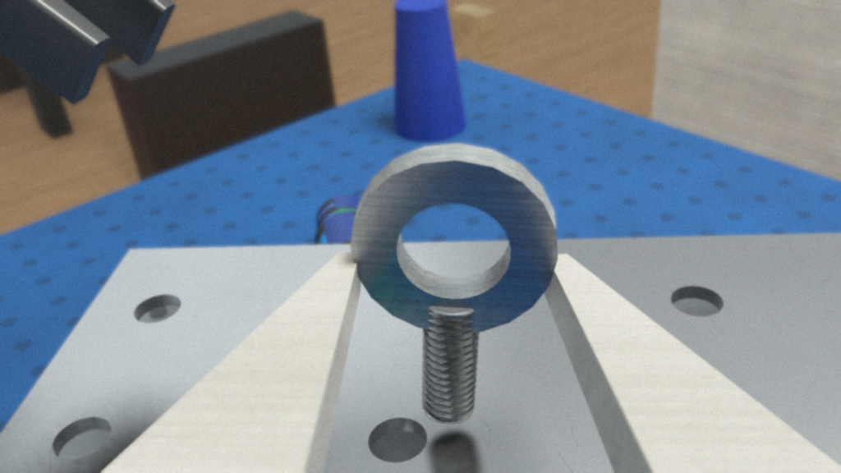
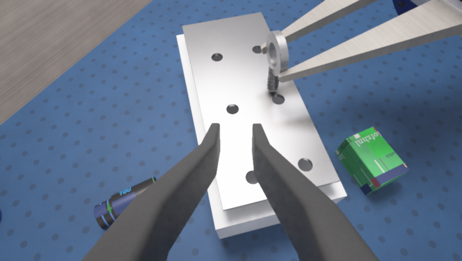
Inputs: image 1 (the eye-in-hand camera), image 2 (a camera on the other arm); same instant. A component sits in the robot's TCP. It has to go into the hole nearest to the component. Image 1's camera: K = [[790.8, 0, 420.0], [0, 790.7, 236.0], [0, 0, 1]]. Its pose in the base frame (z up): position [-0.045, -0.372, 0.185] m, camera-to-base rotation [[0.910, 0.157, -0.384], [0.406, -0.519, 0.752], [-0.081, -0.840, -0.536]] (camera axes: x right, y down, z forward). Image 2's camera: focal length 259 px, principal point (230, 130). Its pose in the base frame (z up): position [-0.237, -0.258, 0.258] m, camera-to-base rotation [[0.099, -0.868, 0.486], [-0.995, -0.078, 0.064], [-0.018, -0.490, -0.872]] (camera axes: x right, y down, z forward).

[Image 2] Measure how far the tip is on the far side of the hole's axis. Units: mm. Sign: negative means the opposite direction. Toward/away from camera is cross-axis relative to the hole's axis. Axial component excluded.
+7.1

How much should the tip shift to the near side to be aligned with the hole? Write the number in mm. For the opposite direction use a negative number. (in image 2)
+7.1

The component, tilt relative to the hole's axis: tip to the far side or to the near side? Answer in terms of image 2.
Near side

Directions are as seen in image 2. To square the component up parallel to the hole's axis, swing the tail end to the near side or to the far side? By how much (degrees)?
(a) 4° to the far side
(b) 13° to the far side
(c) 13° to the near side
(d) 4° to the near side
d

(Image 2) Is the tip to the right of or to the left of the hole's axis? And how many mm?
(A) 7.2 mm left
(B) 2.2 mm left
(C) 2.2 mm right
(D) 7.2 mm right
A

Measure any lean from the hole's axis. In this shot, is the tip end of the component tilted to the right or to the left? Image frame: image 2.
It's tilted to the right.

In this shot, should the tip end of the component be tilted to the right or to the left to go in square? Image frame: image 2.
It should be tilted to the left.
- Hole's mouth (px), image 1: (397, 439)
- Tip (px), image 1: (448, 407)
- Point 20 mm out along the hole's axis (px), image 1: (386, 358)
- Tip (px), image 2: (272, 87)
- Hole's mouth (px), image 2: (278, 99)
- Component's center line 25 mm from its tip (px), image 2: (275, 65)
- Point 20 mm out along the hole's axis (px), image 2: (281, 84)
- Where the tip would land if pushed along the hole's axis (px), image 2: (271, 91)
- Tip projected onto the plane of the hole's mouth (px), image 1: (449, 427)
